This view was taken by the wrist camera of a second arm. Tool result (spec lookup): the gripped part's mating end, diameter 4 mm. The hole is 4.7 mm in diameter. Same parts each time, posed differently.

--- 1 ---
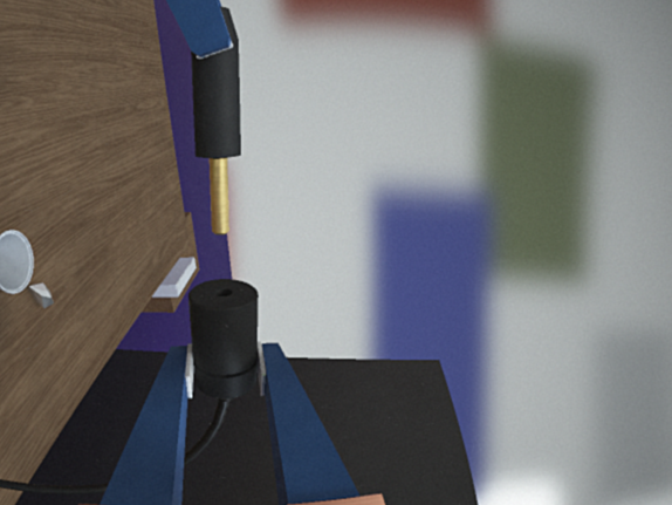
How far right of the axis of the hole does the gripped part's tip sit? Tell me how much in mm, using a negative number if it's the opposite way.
-0.2
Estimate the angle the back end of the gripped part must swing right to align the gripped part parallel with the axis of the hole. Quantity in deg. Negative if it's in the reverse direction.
0.1
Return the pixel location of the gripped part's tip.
[220, 233]
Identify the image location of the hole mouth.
[223, 292]

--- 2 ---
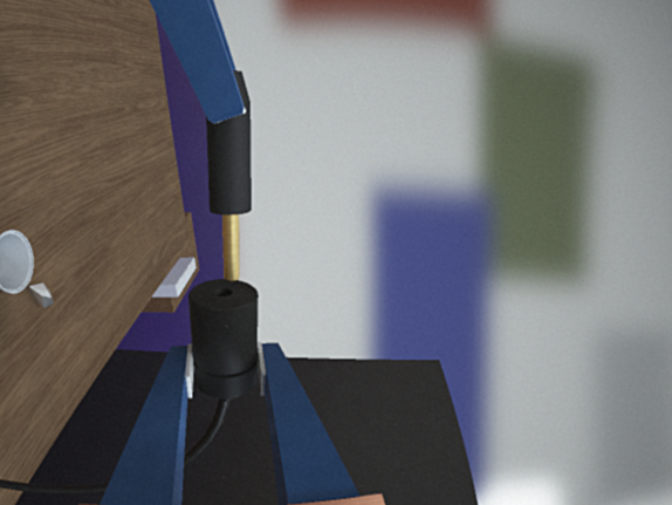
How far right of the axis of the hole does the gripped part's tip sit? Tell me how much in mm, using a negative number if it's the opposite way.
2.2
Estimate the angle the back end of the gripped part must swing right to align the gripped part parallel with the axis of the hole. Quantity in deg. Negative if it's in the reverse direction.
0.0
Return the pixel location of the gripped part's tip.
[231, 279]
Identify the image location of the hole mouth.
[223, 292]

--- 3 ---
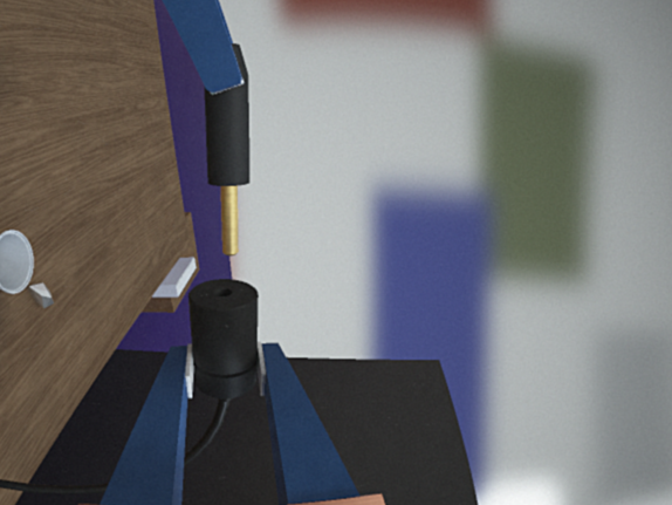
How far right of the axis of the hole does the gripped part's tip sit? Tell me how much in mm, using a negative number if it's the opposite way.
2.0
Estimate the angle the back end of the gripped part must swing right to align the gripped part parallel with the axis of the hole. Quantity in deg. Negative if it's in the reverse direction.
0.1
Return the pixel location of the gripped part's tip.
[230, 253]
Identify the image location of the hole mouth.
[223, 292]

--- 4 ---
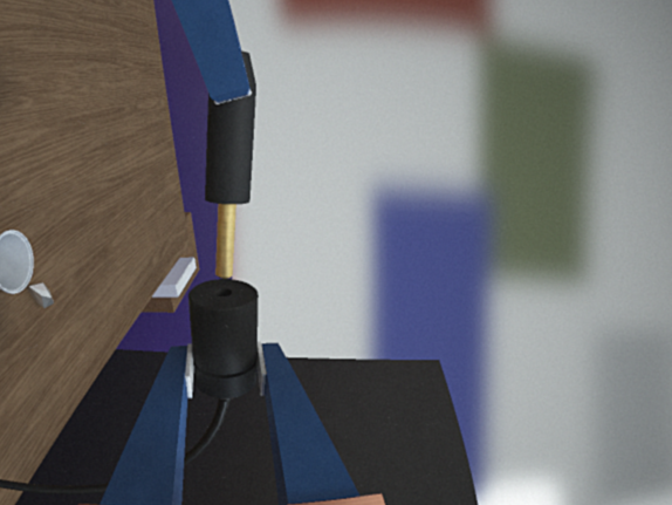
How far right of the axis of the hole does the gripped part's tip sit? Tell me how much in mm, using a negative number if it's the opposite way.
0.3
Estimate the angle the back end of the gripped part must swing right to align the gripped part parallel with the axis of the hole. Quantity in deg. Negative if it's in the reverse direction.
-3.8
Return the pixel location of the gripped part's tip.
[223, 276]
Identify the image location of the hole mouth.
[223, 292]

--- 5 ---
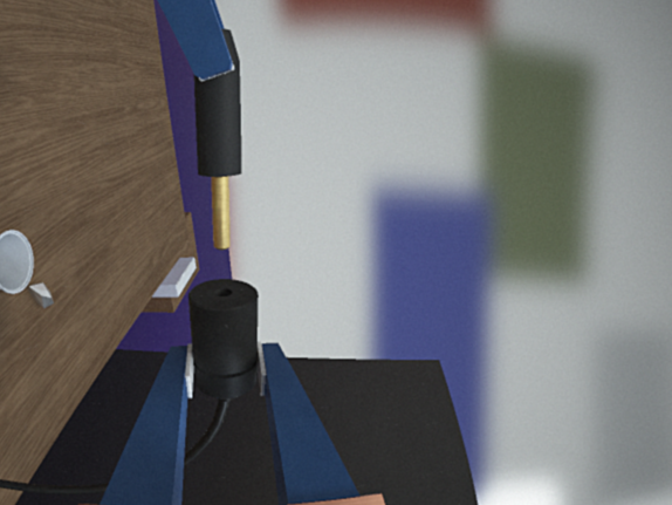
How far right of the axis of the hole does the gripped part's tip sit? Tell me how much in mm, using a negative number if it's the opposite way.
0.0
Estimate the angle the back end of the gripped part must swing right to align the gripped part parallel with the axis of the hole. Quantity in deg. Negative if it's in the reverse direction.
0.0
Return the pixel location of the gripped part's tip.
[222, 247]
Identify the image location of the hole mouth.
[223, 292]

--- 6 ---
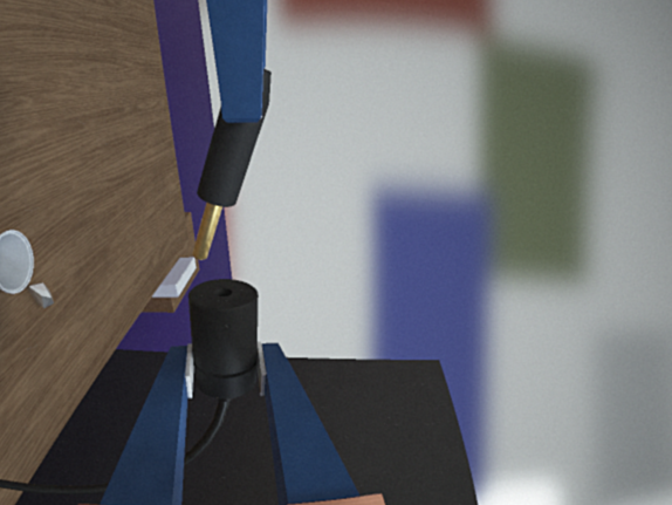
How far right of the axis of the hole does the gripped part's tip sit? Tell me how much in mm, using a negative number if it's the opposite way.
-5.8
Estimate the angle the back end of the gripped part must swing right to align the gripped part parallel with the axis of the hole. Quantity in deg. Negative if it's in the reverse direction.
-16.2
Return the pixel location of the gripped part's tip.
[199, 256]
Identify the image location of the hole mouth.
[223, 292]

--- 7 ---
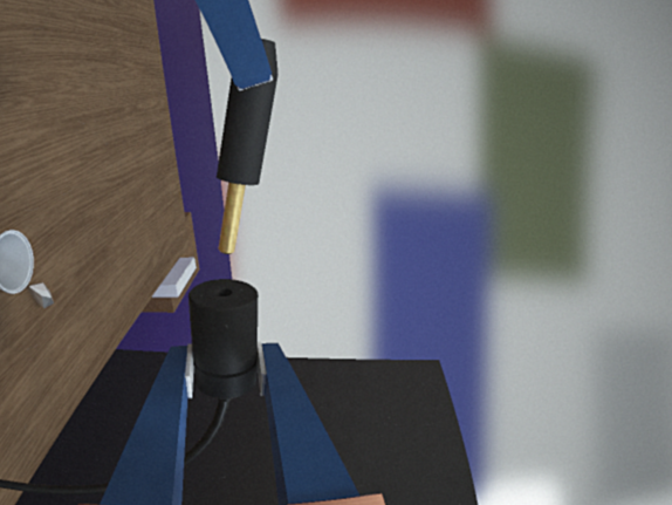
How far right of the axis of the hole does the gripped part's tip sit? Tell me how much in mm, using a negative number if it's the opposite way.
1.0
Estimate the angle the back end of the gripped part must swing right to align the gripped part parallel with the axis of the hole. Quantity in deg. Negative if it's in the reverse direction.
-9.7
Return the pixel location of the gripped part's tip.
[226, 252]
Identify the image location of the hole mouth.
[223, 292]
